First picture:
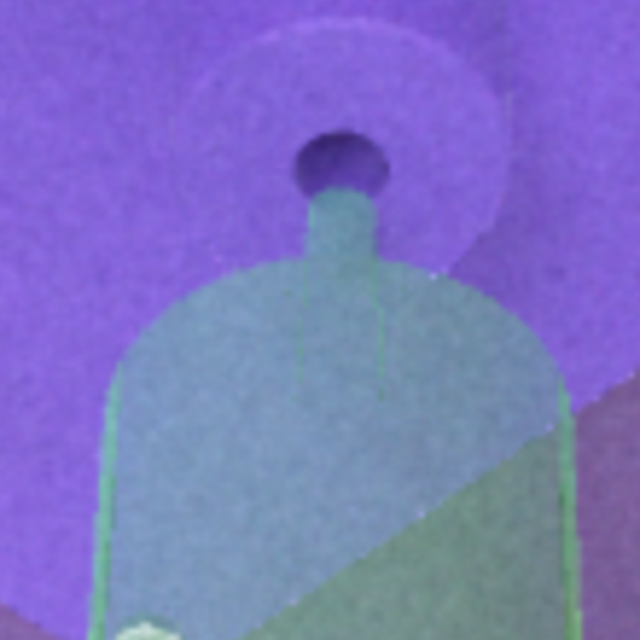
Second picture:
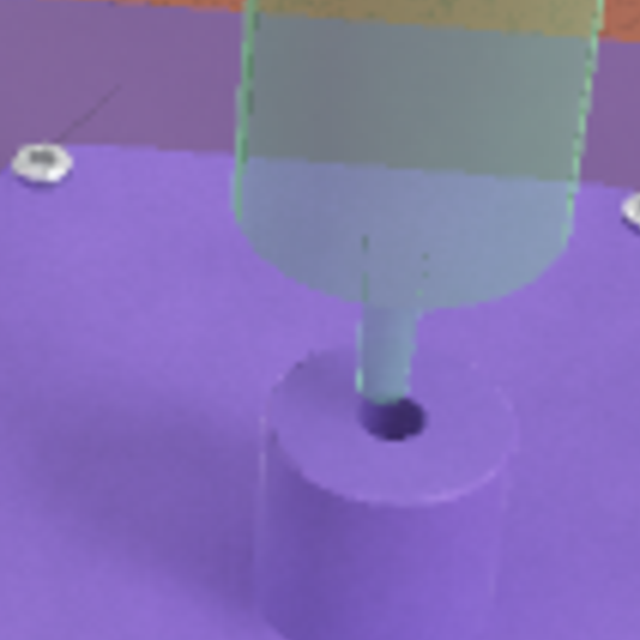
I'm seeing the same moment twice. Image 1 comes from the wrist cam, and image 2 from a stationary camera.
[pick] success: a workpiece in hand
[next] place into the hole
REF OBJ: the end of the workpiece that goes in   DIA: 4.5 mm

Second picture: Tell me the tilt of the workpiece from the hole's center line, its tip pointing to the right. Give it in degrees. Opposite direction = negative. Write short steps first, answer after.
Tip at [381, 387]
30 mm back along its center line: [419, 43]
If it were straight, that would be at [419, 48]
The difference has a component of 0.9 px to the left
At about 14.8 px/mm, that's 0.9 / 14.8 = 0.1 mm
Its back end leans asin(0.1 / 30) = 0° that way
=> 0

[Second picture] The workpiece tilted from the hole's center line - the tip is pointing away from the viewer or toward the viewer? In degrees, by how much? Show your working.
Tip at [381, 387]
30 mm back along its center line: [419, 43]
If it were straight, that would be at [419, 48]
The difference has a component of 5.1 px away from the viewer
At about 8.35 px/mm, that's 5.1 / 8.35 = 0.6 mm
Its back end leans asin(0.6 / 30) = 1° that way, so its tip points toward the viewer
=> Toward, 1°
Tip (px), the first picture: [342, 214]
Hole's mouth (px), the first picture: [341, 170]
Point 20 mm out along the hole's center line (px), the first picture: [342, 438]
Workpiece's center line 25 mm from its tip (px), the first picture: [336, 565]
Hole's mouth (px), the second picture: [391, 417]
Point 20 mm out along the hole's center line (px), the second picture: [416, 199]
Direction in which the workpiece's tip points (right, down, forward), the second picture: [-0.04, 0.76, 0.65]
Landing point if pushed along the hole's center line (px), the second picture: [379, 409]
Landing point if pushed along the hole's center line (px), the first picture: [341, 188]

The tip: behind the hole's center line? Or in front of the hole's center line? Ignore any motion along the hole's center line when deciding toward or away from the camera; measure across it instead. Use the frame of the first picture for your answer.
Behind

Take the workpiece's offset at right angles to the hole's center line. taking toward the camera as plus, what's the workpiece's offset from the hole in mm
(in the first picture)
-1.2 mm
